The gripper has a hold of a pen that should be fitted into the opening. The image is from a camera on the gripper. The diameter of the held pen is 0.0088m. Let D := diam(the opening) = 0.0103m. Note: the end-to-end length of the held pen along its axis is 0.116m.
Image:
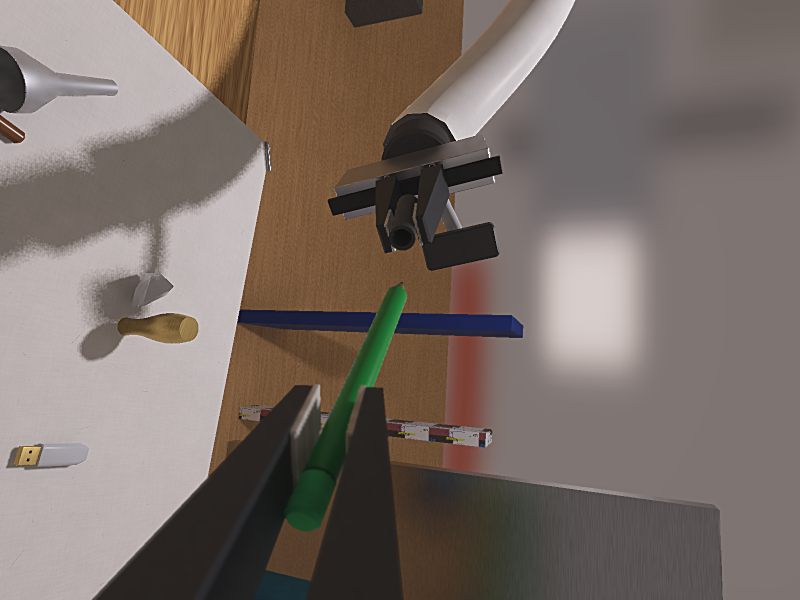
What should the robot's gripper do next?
Swing the pen's back end 7° right, pivoting on its leading end. Move the pen 3.8 mm left and 1.7 mm farther from the camera. Then guide it straight in.
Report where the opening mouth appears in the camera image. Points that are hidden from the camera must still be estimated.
[402, 238]
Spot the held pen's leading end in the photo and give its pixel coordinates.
[402, 282]
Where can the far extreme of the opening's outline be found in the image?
[400, 246]
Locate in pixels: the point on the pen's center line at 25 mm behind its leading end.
[389, 312]
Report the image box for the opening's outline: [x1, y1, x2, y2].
[392, 229, 411, 247]
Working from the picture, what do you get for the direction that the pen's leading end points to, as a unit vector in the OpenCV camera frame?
[0.18, -0.49, 0.86]
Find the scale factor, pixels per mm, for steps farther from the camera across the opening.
1.7
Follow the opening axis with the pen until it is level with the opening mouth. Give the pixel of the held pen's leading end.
[409, 236]
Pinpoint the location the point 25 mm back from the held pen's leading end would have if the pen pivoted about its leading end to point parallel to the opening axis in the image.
[397, 312]
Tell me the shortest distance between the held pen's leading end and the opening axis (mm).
4.1
